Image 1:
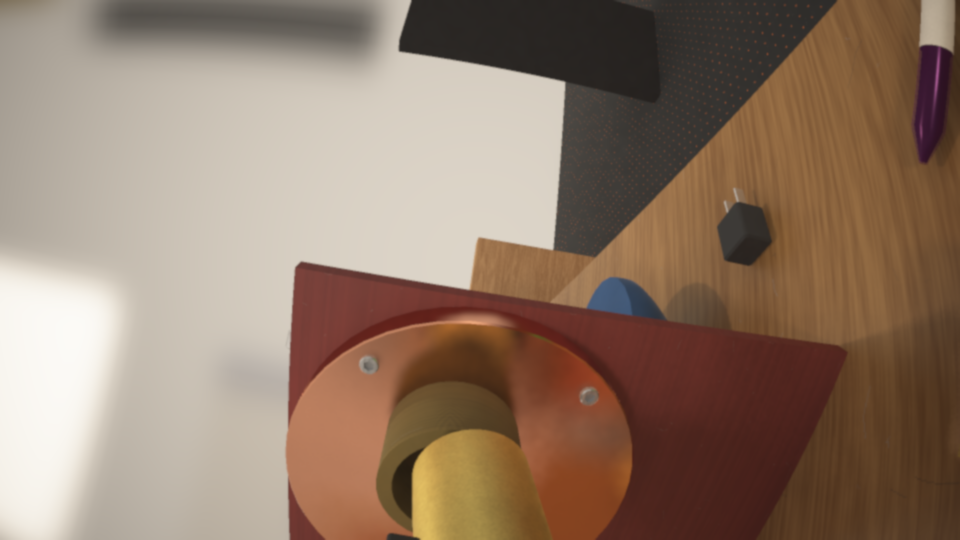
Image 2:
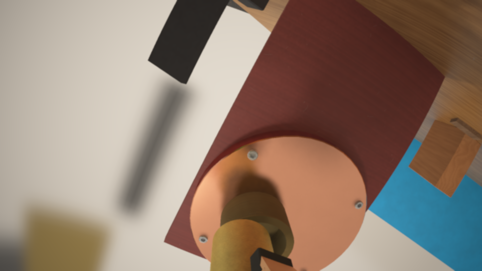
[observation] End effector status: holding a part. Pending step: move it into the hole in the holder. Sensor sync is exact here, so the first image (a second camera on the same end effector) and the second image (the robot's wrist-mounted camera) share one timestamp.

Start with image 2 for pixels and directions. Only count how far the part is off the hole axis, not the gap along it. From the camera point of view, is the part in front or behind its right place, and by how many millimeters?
In front, 10.5 mm
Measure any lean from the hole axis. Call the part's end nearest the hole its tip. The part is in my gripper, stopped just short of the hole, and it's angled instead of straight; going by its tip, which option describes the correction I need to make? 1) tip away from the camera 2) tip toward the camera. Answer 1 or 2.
2
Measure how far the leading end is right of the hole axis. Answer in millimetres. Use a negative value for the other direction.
-9.1
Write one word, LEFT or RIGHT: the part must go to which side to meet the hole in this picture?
RIGHT
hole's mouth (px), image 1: x=451, y=490
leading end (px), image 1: x=471, y=477
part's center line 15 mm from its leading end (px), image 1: x=476, y=510
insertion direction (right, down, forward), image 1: [-0.03, -0.28, 0.96]
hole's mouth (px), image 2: x=256, y=246
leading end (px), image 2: x=241, y=243
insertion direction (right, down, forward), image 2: [-0.03, -0.28, 0.96]
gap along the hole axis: 8.3 mm
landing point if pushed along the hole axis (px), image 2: x=241, y=235
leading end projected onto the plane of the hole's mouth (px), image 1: x=470, y=460
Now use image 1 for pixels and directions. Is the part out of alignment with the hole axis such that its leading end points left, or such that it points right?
left
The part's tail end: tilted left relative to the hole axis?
no
